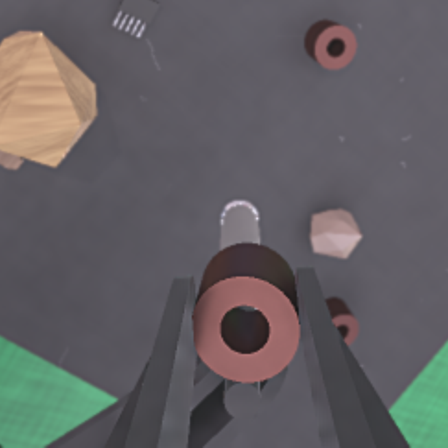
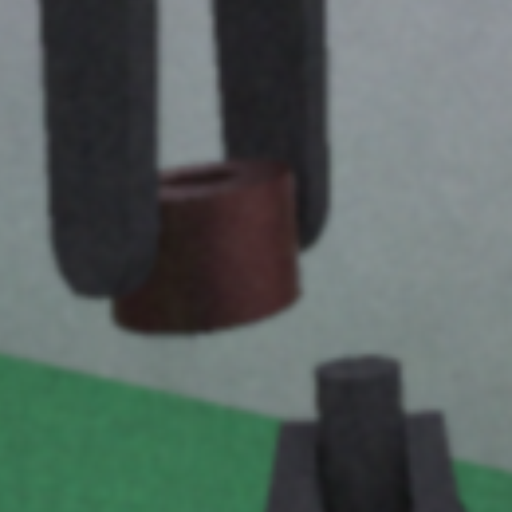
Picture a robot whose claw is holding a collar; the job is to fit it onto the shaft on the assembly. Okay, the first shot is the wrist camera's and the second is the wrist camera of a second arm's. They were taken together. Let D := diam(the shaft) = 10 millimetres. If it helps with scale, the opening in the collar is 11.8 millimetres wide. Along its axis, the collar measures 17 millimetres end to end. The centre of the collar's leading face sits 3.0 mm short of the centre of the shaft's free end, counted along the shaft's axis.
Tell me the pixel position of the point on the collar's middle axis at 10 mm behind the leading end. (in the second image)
(202, 228)

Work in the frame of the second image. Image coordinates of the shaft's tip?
(357, 366)

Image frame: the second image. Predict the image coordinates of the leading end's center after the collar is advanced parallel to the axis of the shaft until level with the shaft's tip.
(209, 329)

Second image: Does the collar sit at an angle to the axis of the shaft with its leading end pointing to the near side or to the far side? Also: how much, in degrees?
5 degrees to the far side

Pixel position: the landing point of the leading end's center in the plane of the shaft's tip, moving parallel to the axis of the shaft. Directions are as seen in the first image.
(248, 283)

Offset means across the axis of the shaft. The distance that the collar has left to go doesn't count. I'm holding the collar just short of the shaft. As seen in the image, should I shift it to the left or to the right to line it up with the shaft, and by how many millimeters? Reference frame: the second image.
To the right, 18 mm

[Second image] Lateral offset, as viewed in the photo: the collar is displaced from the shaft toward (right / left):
Left

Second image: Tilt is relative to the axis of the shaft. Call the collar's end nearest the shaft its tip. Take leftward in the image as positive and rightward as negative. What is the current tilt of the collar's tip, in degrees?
-2°

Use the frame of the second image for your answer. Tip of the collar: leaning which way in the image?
Right

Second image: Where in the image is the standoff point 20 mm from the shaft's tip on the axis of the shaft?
(345, 181)

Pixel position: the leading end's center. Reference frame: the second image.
(208, 305)

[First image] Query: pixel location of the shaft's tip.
(242, 400)

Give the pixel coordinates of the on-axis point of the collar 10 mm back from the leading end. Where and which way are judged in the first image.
(246, 312)

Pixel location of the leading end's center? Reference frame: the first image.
(248, 289)

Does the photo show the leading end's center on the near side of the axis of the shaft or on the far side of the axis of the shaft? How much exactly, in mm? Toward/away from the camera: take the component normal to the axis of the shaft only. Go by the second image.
27 mm to the far side

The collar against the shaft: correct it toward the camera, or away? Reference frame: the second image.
toward the camera
